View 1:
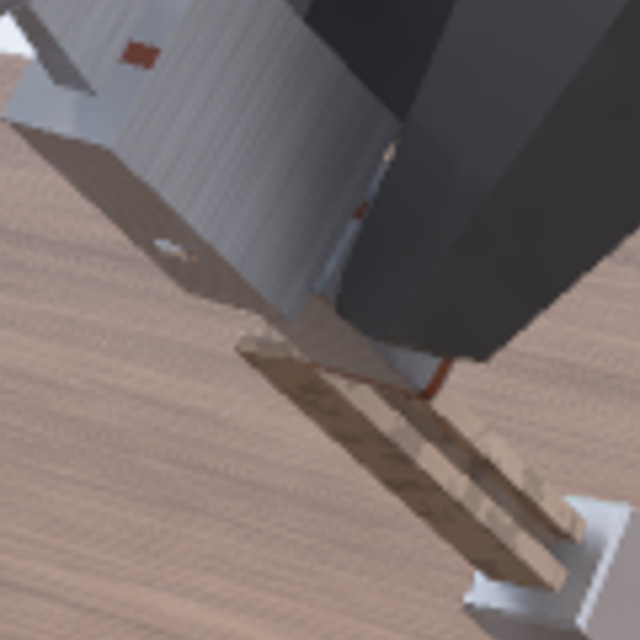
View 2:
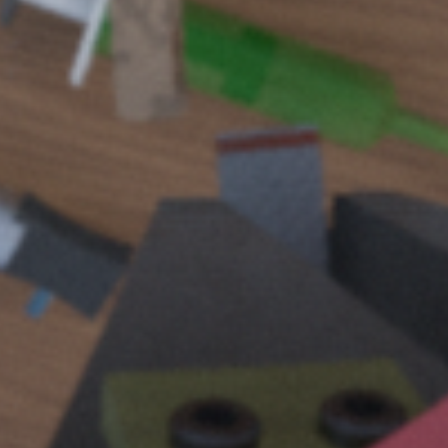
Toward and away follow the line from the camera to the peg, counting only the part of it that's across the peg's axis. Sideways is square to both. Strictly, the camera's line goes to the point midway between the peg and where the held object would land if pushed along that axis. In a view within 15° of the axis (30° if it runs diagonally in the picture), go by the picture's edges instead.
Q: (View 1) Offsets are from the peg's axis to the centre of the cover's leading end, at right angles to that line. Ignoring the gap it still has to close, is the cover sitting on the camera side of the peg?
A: Yes
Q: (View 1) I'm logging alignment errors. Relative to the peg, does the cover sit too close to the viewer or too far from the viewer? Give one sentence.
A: It sits too close to the viewer.
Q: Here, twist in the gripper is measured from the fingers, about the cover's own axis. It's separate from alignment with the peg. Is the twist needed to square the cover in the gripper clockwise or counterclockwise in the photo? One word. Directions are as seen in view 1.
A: clockwise
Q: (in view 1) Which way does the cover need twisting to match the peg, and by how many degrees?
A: Counterclockwise, 7.2°
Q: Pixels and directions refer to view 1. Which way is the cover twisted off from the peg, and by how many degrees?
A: Clockwise, 7.2°
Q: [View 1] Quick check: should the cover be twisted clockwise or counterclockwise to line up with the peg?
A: counterclockwise
